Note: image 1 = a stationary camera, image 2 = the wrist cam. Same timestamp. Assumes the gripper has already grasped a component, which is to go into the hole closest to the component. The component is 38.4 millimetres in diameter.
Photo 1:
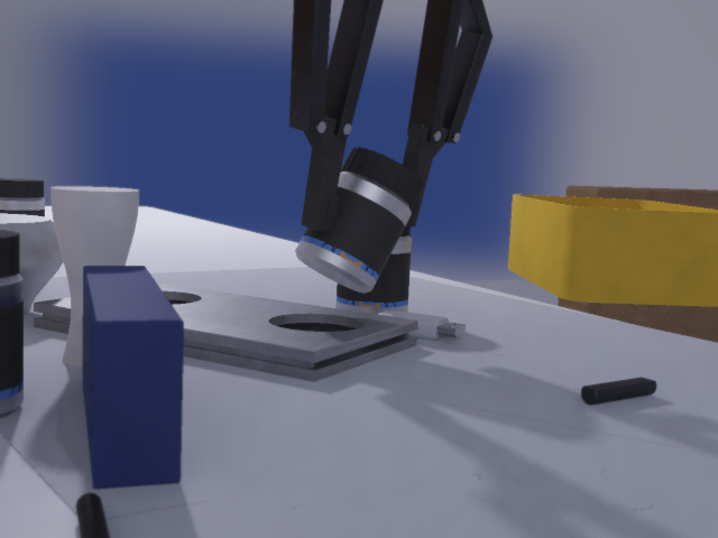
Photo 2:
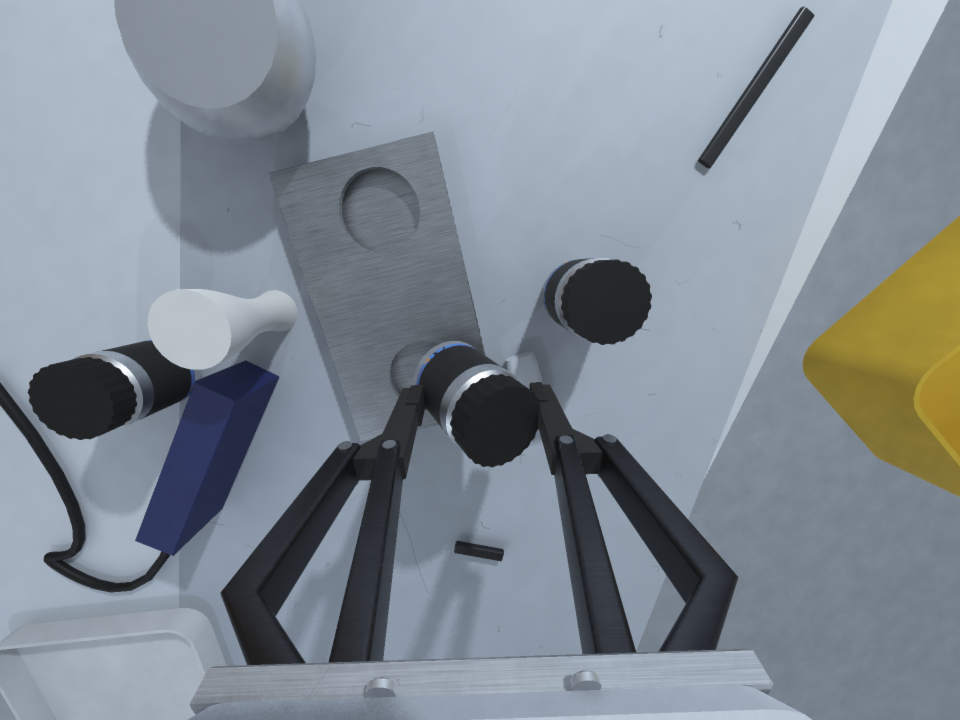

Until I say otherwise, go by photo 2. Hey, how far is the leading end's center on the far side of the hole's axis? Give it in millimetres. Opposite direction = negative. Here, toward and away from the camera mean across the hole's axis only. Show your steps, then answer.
Photo 2: leading end at (447, 375), hole at (425, 376)
Photo 1: leading end at (331, 274), hole at (316, 322)
Let g be the gap along the axis, d the offset away from photo 2's camera, and s the offset to the right in photo 2
s ≈ 11.1 mm
In photo 2 it looks -5.0 mm out along the axis: 0.31 g + 0.95 d - 0.08 s = -5.0
In photo 1 it looks 21.2 mm out along the axis: 0.98 g - 0.17 d + 0.08 s = 21.2
Solving: g = 18.9 mm, d = -10.5 mm
Answer: -10.5

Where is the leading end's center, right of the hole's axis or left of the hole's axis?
right

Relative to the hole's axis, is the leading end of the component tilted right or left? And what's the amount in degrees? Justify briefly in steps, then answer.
Leading end at (447, 375)
50 mm back along its center line: (498, 422)
If it were straight, that would be at (438, 412)
The difference has a component of 61.2 px right
At about 2.51 px/mm, that's 61.2 / 2.51 = 24.4 mm
Its rear end leans asin(24.4 / 50) = 29° that way, so its leading end points left
Answer: left, 29°
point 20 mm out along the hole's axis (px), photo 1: (318, 276)
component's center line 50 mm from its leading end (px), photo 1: (382, 177)
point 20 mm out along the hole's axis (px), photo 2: (420, 387)
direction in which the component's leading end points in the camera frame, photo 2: [-0.48, -0.35, 0.80]
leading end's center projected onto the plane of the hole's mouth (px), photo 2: (450, 365)
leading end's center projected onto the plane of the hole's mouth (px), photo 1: (329, 316)
